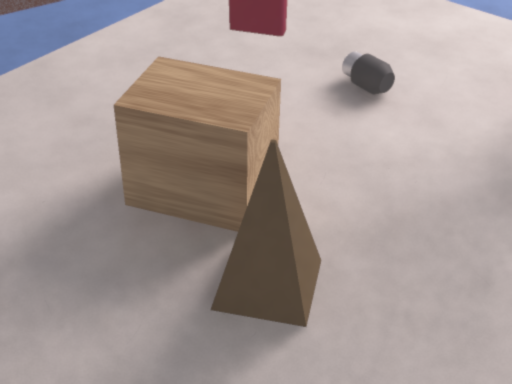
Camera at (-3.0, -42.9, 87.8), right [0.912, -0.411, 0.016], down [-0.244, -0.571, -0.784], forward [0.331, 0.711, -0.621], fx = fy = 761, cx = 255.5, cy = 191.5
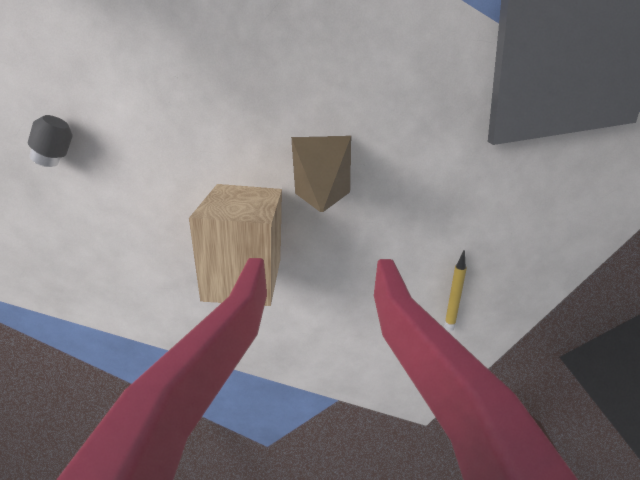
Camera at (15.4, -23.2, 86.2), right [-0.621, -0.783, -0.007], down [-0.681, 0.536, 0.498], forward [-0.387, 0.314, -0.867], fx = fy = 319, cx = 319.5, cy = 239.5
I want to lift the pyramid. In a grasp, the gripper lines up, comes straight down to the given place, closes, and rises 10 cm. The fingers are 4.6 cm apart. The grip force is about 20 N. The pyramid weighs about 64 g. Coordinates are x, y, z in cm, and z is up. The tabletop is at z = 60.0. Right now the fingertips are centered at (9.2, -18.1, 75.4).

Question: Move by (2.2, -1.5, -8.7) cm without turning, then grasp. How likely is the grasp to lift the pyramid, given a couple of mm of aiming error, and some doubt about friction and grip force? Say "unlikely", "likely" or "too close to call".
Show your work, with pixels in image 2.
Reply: Open fingertips: (281, 158) and (356, 159)
Their height above the table: 6.7 cm
Way in: clear.
Between the pads: nothing. They close 0.8 cm to the side of it.
Answer: unlikely
